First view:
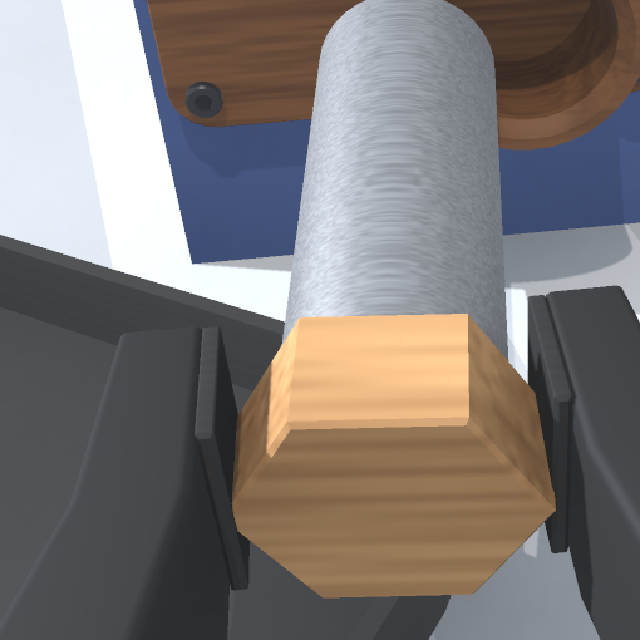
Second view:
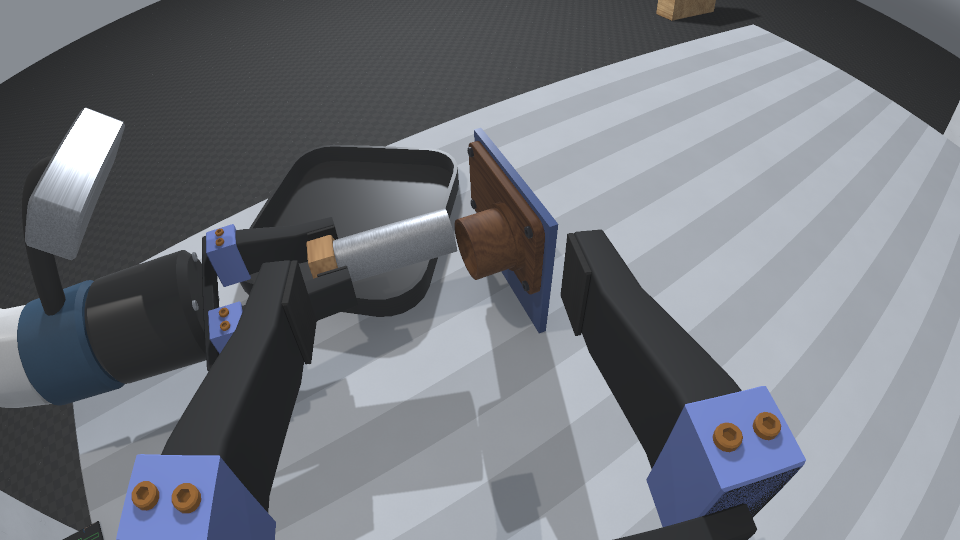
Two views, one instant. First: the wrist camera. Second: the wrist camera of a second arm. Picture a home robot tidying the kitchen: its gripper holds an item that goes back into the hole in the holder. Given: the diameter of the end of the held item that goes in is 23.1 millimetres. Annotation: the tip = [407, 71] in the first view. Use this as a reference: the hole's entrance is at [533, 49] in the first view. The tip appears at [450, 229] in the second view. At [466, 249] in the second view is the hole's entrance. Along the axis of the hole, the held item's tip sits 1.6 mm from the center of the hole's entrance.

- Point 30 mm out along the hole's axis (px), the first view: [575, 174]
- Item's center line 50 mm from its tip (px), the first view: [396, 341]
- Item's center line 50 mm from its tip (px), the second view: [357, 257]
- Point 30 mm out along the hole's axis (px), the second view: [408, 268]
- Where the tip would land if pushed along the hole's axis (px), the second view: [453, 228]
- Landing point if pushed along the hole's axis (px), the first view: [406, 65]

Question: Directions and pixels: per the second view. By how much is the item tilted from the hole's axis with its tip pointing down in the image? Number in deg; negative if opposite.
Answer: +2

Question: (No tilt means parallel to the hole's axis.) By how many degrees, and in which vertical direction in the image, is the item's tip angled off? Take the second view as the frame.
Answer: 2° down

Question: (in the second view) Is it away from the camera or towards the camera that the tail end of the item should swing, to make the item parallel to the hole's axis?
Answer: Towards

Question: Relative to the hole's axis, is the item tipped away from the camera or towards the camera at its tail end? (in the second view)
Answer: Away

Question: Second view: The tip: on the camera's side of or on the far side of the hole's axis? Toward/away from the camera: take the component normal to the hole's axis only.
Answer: Far side

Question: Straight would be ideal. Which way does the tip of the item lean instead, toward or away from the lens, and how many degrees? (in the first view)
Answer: Toward the lens, 3°

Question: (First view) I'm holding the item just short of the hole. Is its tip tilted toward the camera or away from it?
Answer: Toward the camera.

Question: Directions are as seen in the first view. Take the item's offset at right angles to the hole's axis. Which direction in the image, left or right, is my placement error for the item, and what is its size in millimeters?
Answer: Left, 17.0 mm
